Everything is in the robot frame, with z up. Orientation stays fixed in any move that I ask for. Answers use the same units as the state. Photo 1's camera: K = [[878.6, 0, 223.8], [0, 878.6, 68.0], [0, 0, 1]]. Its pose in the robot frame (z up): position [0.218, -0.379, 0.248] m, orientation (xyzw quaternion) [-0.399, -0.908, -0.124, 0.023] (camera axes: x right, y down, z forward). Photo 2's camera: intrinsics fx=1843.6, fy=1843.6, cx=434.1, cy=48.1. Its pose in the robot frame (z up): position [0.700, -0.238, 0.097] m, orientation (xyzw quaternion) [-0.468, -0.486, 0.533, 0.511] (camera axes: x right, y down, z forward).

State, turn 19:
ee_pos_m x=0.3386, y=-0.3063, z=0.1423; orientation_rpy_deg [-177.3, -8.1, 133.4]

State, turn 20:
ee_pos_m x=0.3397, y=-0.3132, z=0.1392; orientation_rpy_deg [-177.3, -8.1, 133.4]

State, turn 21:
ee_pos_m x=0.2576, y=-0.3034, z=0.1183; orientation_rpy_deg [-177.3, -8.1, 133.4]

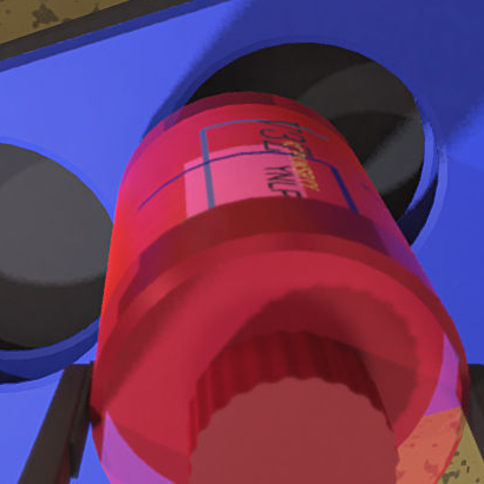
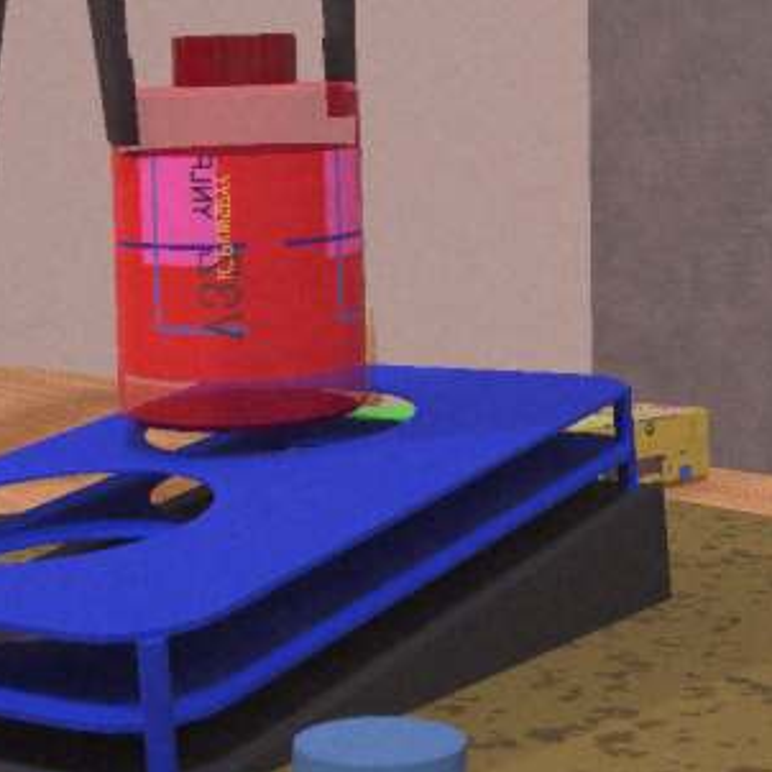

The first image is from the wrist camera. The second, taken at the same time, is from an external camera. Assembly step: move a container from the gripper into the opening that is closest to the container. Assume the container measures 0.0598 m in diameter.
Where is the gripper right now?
x=0.2576, y=-0.3034, z=0.1183
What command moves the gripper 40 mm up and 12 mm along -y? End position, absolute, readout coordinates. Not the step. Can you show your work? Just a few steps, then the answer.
Now at x=0.2576, y=-0.3034, z=0.1183
Move by x=0.0000, y=-0.0120, z=0.0400
x: 0.2576 + 0.0000 = 0.2576
y: -0.3034 - 0.0120 = -0.3154
z: 0.1183 + 0.0400 = 0.1583
Final answer: x=0.2576, y=-0.3154, z=0.1583
